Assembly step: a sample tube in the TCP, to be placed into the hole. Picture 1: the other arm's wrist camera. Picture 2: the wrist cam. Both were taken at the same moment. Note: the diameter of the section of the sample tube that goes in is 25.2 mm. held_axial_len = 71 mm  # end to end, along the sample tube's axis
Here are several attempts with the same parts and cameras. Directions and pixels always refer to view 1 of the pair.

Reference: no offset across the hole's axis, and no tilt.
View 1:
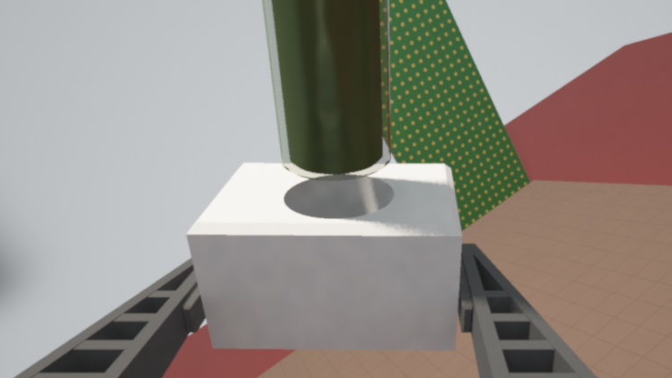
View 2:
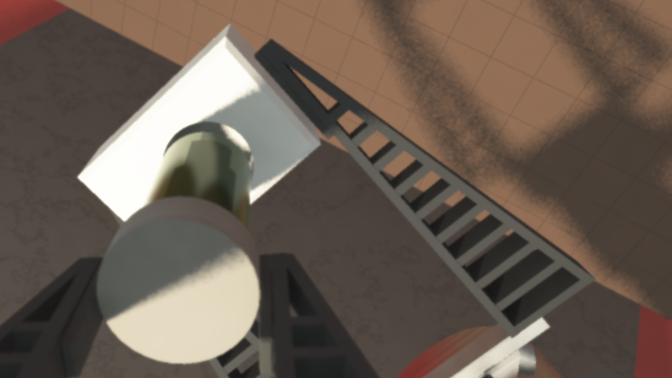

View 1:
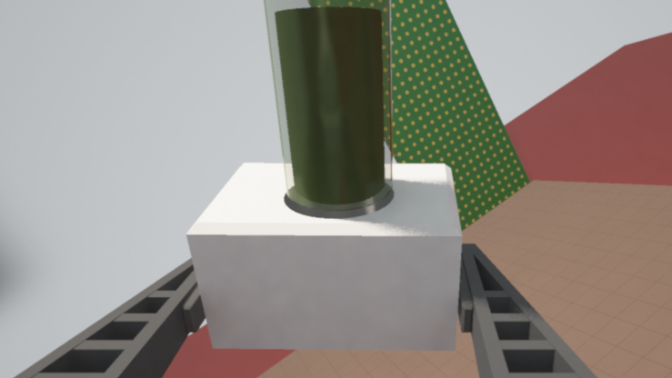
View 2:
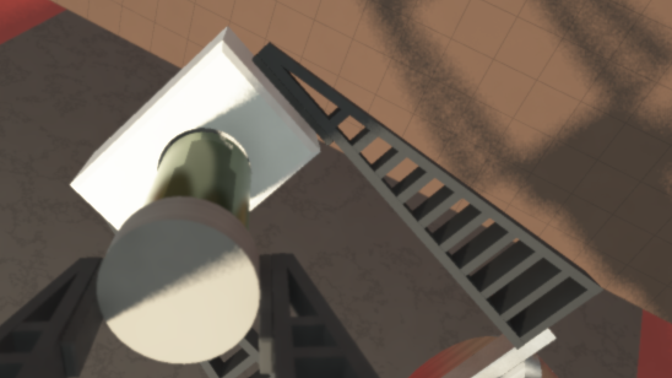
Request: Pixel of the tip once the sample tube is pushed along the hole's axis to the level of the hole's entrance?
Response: (340, 195)
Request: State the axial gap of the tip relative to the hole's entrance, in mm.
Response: 1 mm

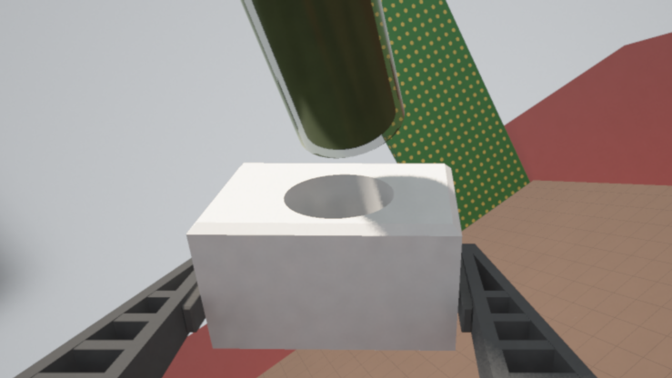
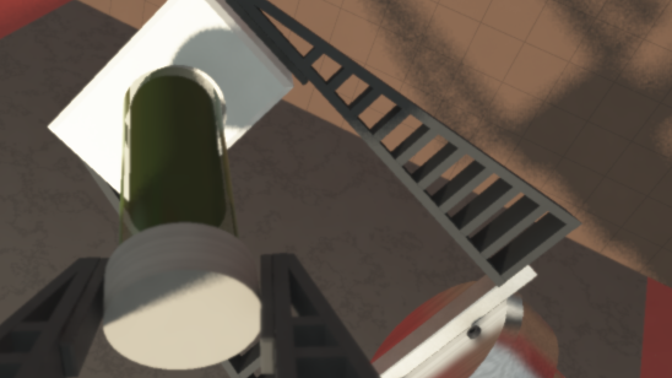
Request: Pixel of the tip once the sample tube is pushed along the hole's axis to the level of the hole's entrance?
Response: (355, 188)
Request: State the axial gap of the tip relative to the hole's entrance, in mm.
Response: 16 mm

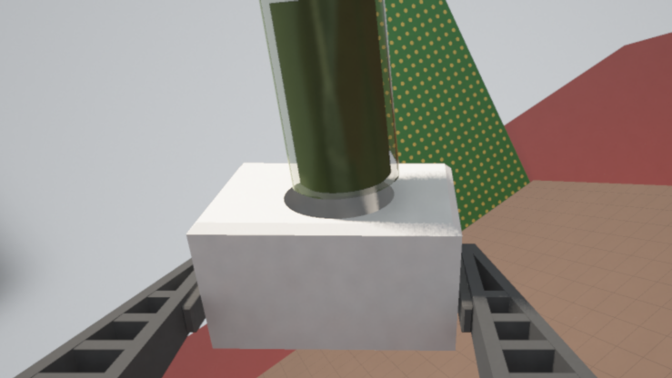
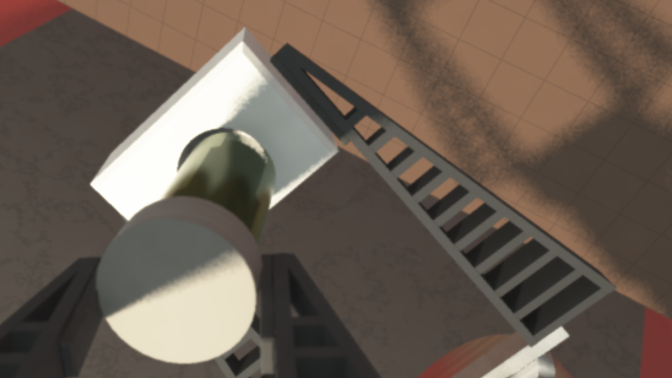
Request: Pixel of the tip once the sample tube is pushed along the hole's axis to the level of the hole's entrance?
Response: (347, 196)
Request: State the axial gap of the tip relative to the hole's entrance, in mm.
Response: 4 mm
